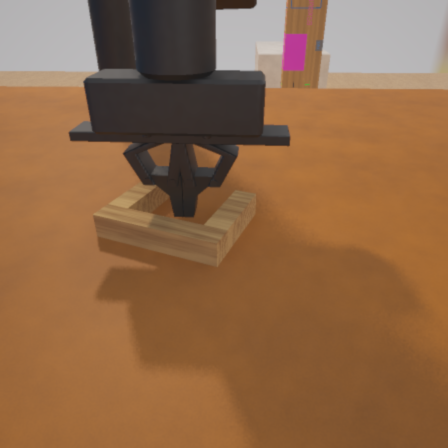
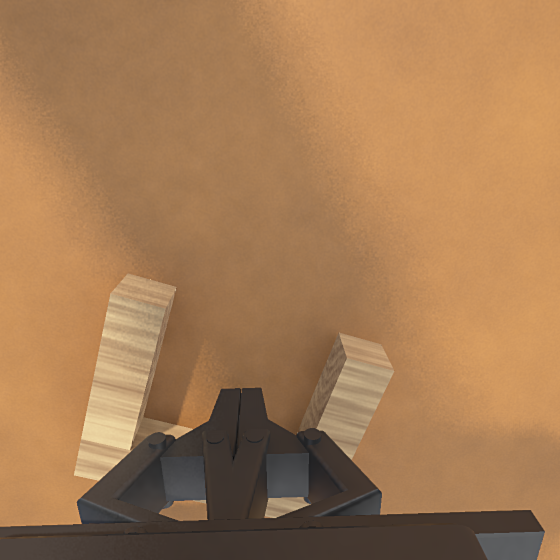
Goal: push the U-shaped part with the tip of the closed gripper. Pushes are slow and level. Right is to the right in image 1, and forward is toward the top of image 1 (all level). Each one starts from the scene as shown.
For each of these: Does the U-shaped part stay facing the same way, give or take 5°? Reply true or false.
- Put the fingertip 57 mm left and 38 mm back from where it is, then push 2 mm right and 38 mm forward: false
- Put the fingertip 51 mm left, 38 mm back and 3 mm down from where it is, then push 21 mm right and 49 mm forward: false
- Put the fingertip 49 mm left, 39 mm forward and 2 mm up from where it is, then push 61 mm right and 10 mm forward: false
